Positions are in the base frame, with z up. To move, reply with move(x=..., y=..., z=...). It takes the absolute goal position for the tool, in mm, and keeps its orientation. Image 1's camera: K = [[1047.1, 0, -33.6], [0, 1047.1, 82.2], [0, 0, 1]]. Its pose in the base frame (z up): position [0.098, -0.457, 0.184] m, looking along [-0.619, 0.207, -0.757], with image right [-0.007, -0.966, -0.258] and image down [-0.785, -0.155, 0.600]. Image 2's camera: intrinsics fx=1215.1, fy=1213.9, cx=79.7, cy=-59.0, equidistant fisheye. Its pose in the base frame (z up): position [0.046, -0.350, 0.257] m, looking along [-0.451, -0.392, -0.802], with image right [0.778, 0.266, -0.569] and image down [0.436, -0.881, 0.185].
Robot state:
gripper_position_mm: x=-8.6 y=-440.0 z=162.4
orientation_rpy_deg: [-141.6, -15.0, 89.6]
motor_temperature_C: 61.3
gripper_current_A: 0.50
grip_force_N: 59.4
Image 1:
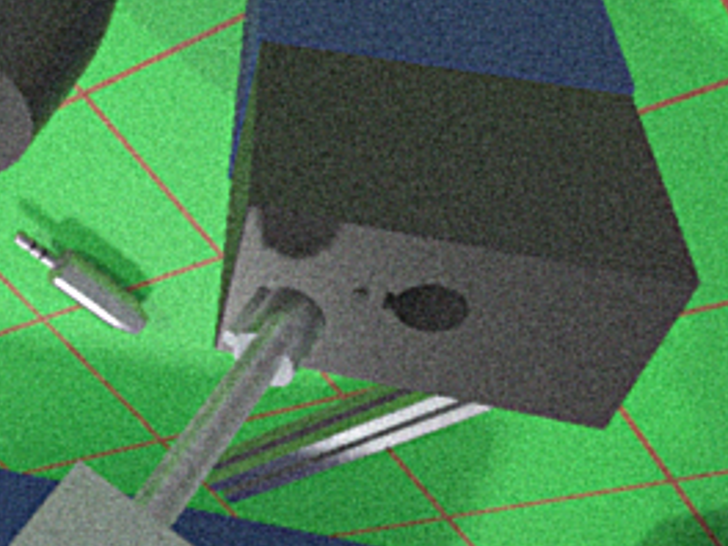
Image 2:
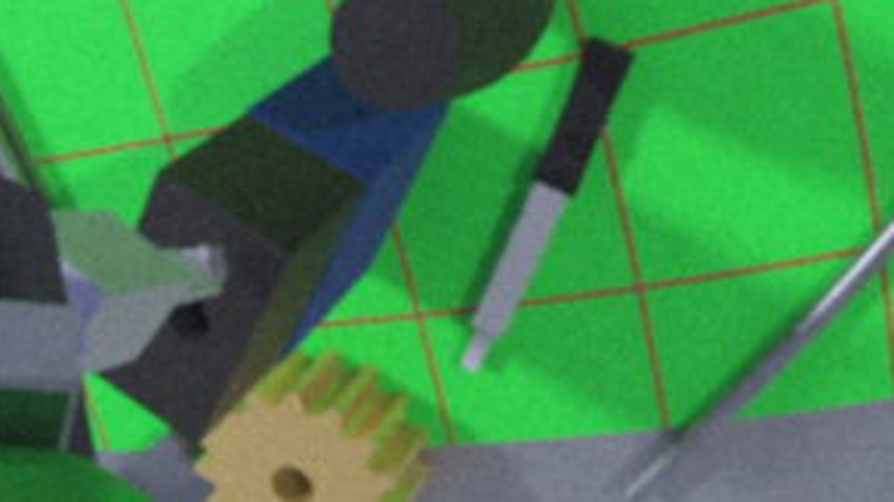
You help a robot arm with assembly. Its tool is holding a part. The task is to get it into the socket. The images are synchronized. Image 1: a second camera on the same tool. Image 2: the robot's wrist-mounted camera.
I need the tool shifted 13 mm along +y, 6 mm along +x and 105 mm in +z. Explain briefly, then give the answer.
Now at x=-8.6 y=-440.0 z=162.4
Move by x=6.0 y=13.0 z=105.0
x: -8.6 + 6.0 = -2.6
y: -440.0 + 13.0 = -427.0
z: 162.4 + 105.0 = 267.4
Final answer: move(x=-2.6, y=-427.0, z=267.4)
